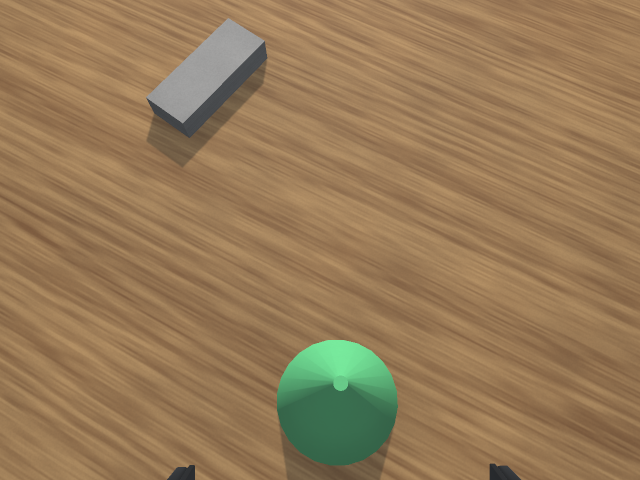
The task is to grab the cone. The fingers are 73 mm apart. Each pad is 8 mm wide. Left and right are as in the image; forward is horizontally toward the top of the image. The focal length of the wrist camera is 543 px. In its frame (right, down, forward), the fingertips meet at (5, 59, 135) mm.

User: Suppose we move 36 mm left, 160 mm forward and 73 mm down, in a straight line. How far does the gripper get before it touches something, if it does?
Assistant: About 168 mm

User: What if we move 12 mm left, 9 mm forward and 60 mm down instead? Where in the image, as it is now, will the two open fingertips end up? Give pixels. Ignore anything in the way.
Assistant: (201, 442) and (406, 441)

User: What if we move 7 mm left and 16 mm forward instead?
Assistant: (174, 413) and (456, 412)

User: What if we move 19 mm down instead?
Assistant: (210, 475) and (470, 474)
